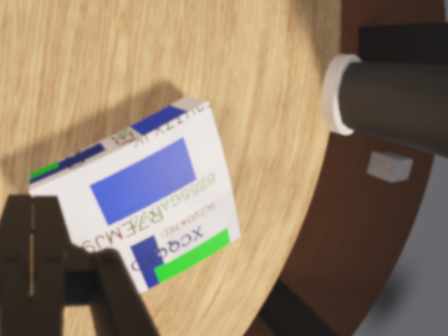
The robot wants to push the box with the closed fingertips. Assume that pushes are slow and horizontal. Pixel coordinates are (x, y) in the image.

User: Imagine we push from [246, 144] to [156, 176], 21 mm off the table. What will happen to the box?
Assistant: It slides, and turns counterclockwise by about 20° (seen from above).
